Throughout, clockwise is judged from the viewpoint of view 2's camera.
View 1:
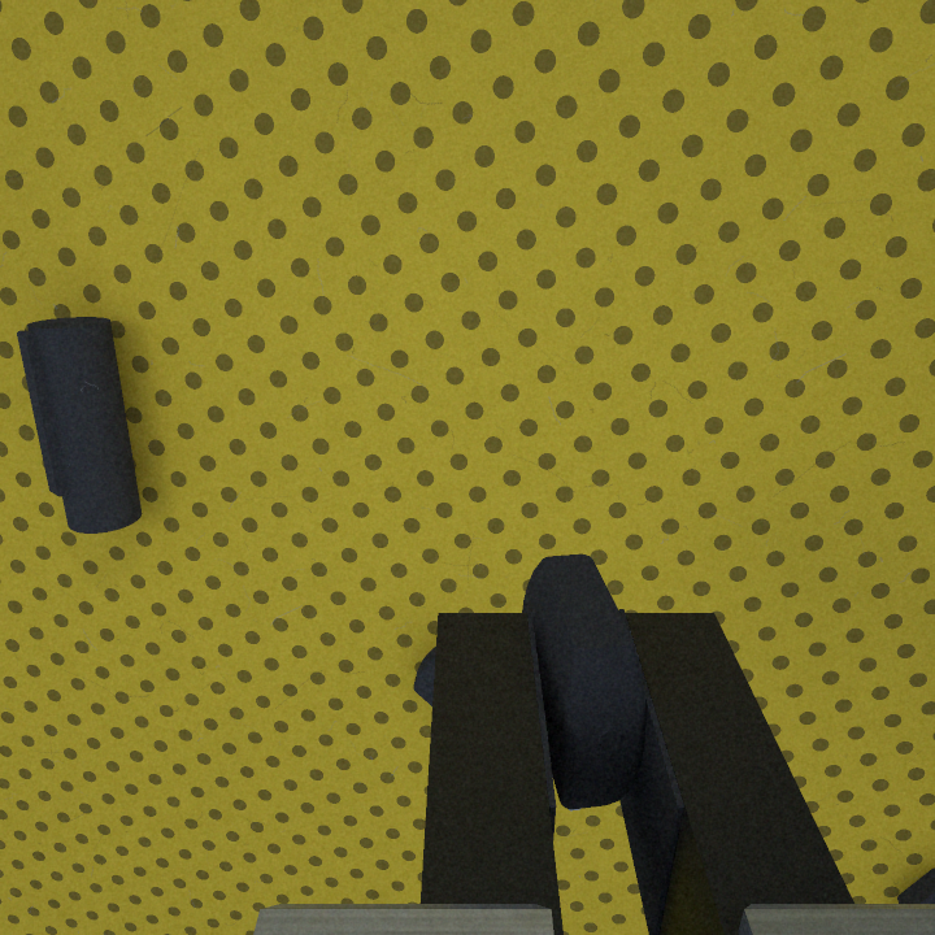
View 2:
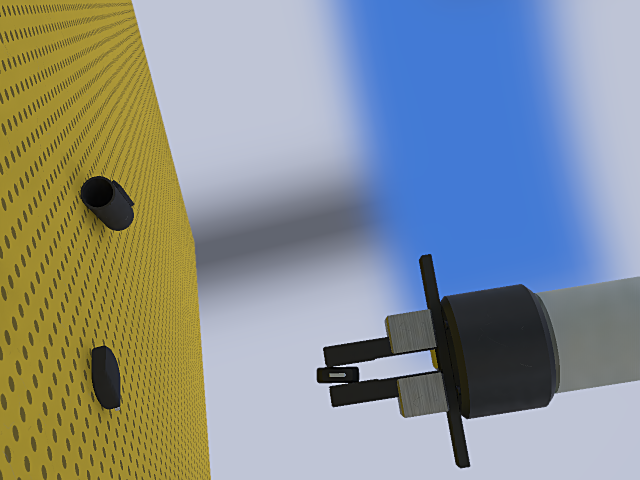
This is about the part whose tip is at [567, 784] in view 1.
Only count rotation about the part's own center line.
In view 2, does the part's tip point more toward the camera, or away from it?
toward
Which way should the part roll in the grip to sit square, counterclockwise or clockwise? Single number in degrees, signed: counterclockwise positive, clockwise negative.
8
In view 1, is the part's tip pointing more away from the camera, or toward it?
away
